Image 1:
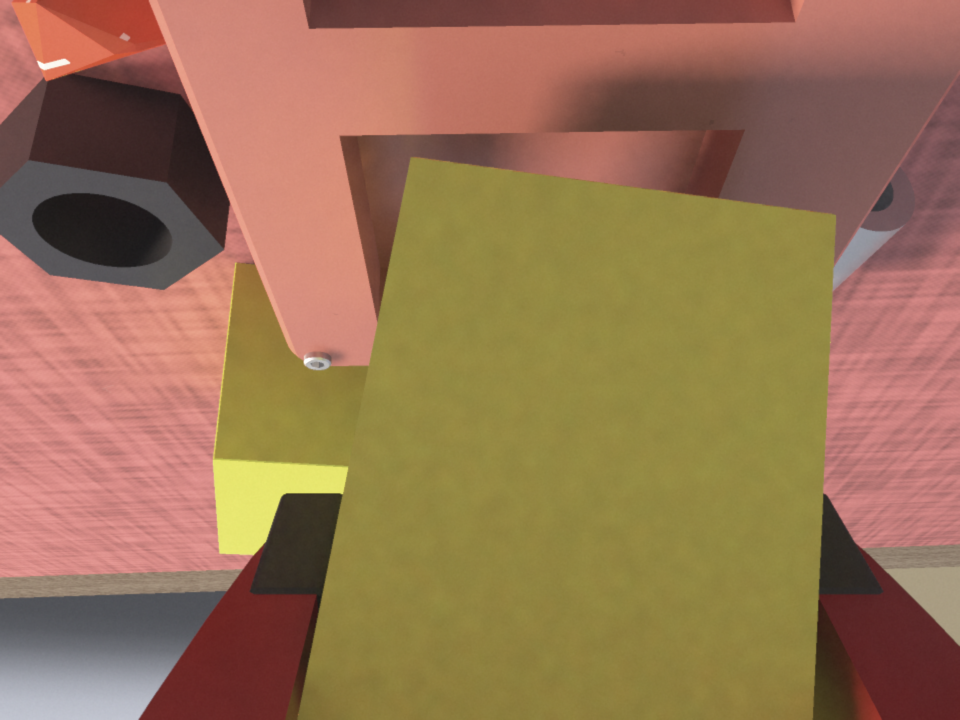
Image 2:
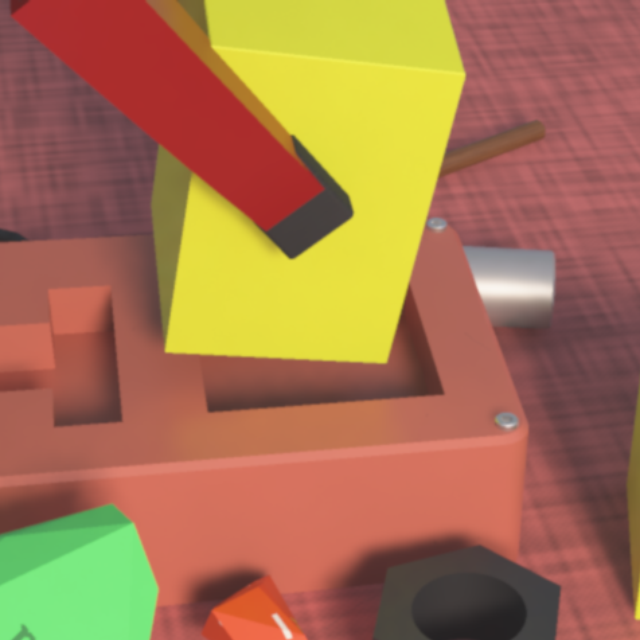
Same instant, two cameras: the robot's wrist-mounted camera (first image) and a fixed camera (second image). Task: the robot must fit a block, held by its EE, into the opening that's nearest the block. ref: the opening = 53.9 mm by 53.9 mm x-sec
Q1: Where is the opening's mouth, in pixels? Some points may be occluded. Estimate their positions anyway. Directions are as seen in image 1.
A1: (531, 245)

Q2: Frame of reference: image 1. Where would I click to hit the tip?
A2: (596, 267)

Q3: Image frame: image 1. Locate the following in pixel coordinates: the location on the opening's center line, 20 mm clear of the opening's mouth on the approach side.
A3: (537, 357)

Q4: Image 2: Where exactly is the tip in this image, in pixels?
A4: (266, 283)

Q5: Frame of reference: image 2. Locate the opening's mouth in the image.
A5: (312, 337)

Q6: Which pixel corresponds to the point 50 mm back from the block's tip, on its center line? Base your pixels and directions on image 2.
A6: (300, 112)

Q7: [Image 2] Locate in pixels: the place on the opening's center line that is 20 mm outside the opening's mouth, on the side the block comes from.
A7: (311, 265)

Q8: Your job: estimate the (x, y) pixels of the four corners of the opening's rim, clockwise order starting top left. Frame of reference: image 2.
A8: (188, 283), (405, 270), (445, 394), (207, 412)

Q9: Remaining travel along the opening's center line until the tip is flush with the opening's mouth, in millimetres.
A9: 10 mm

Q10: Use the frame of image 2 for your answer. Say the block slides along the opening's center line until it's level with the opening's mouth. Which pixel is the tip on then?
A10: (267, 320)

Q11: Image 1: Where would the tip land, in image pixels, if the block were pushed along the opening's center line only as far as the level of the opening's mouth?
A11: (591, 208)

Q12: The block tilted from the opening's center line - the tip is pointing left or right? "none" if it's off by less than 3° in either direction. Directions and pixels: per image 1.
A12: Right

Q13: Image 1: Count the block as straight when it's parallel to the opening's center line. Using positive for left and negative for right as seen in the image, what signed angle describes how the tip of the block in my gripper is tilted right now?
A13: -11°

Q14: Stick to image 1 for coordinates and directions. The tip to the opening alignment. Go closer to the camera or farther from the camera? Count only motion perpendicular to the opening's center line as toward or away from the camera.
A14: Farther

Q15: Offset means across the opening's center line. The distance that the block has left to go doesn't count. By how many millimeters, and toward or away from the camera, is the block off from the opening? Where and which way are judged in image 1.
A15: 9 mm toward the camera.

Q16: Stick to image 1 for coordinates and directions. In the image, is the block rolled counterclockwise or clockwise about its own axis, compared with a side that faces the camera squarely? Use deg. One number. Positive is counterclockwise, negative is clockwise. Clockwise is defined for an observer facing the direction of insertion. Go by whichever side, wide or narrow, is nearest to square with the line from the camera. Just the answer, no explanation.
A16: -4

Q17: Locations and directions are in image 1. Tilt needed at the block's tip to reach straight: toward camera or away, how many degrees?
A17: Away, 8°

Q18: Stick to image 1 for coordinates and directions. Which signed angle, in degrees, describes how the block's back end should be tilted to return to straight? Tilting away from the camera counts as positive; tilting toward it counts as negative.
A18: -8°
